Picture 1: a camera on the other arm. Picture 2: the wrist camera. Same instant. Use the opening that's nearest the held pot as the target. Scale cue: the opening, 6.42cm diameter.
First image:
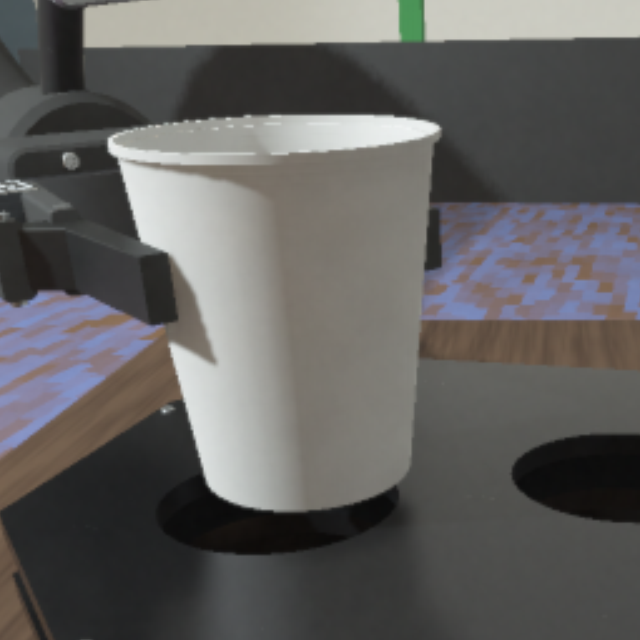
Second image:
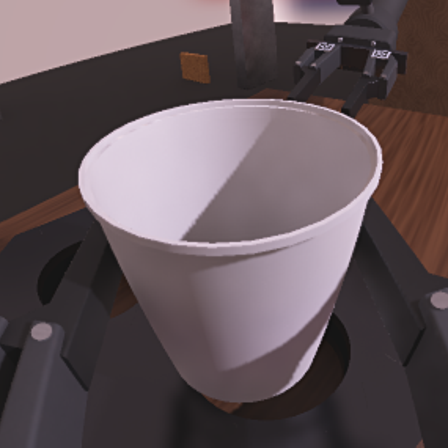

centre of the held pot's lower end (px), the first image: [309, 465]
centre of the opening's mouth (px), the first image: [279, 499]
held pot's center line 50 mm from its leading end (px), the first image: [291, 281]
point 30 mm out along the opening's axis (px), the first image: [268, 392]
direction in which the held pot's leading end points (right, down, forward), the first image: [0.02, 0.89, 0.46]
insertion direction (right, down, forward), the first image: [0.02, 0.90, 0.43]
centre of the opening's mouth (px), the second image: [269, 349]
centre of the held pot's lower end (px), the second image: [243, 341]
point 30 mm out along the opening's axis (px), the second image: [268, 306]
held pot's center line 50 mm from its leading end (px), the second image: [236, 250]
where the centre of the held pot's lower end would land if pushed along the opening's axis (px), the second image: [244, 350]
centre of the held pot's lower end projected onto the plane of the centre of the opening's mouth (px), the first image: [311, 490]
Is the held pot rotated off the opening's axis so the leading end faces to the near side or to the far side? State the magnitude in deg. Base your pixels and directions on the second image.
near side, 2 degrees
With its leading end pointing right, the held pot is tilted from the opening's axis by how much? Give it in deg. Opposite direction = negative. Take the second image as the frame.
-1
